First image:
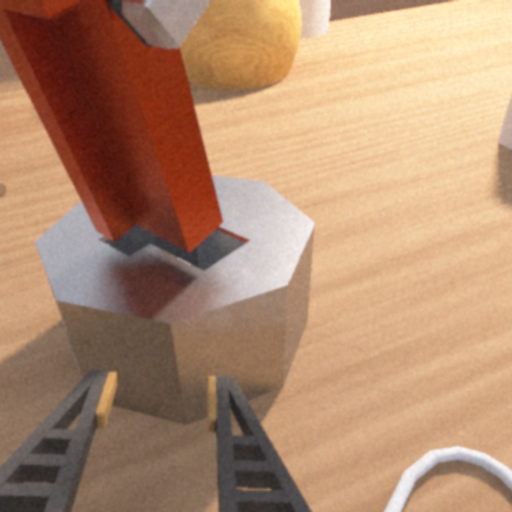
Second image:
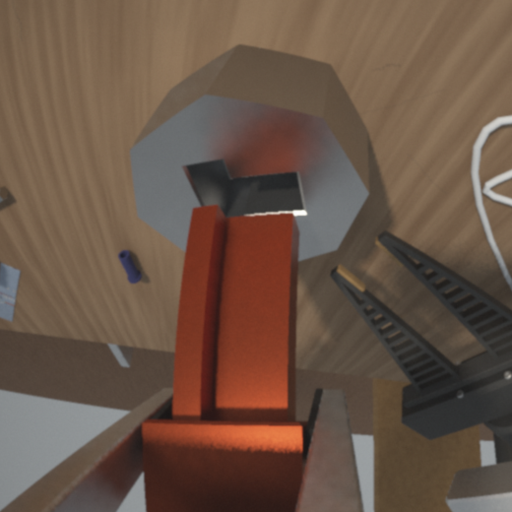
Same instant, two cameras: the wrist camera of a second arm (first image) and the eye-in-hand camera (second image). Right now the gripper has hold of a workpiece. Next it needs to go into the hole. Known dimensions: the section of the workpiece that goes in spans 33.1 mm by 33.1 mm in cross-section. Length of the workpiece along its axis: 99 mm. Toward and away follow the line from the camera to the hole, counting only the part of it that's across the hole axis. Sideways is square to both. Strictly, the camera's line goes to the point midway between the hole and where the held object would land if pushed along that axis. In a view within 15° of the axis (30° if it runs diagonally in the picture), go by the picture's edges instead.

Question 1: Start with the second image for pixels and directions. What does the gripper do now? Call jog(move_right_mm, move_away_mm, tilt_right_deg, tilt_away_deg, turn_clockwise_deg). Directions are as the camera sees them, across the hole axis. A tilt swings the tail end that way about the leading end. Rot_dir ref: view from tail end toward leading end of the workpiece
jog(-3.1, -5.1, -5, -11, -1)
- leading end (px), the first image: (168, 218)
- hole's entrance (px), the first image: (183, 234)
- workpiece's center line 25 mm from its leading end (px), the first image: (143, 146)
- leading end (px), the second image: (251, 225)
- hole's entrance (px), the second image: (249, 198)
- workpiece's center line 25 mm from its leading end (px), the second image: (246, 290)
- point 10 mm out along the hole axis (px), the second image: (244, 217)
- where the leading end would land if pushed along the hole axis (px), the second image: (255, 209)
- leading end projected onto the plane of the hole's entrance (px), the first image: (172, 242)

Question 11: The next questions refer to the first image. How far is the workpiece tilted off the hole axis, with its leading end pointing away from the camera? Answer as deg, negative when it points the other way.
8.6

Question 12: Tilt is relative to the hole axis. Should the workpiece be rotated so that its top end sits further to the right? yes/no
yes

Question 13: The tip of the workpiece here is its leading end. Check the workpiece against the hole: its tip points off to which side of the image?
Right
